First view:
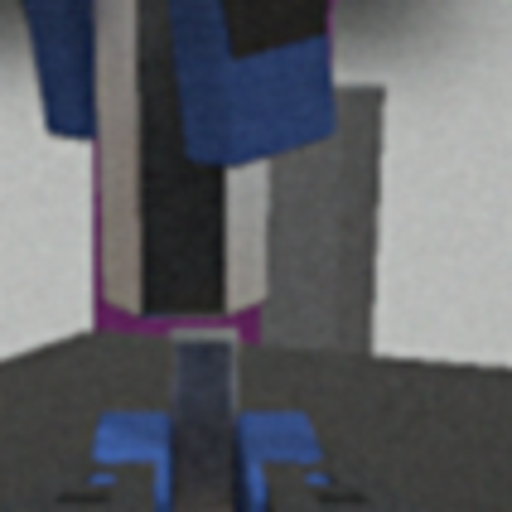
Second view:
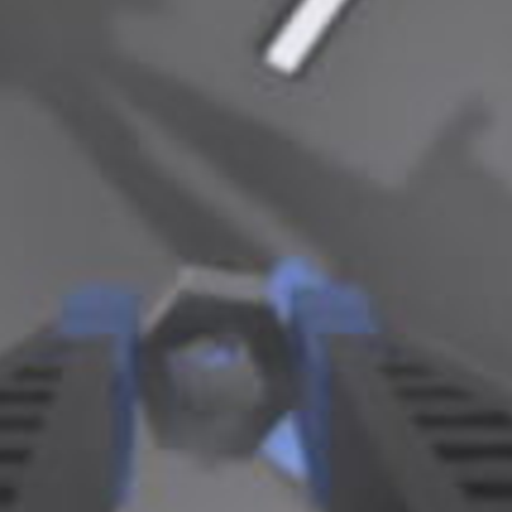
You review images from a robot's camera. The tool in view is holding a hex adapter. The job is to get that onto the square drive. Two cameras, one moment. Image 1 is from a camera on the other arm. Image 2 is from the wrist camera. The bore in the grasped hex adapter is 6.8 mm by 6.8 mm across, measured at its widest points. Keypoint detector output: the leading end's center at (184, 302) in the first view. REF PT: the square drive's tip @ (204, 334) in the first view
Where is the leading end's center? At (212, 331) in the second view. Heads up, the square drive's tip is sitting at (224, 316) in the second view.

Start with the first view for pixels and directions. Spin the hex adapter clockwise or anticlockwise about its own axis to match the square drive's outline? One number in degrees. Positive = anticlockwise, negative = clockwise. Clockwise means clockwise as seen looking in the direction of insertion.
31
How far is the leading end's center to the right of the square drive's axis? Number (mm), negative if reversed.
-1.9
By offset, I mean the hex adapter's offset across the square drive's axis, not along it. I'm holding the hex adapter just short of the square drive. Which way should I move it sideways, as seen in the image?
Right.
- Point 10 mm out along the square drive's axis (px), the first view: (205, 229)
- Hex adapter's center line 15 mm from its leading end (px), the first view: (183, 141)
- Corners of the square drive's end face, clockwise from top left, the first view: (171, 327), (235, 327), (238, 340), (171, 340)
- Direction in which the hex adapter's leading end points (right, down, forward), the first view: [0.01, 0.94, 0.35]
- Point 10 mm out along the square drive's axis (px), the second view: (222, 321)
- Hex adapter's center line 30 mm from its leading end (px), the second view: (215, 366)
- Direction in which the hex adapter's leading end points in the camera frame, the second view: [0.01, -0.14, 0.99]
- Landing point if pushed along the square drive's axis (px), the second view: (213, 329)
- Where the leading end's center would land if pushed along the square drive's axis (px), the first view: (184, 333)
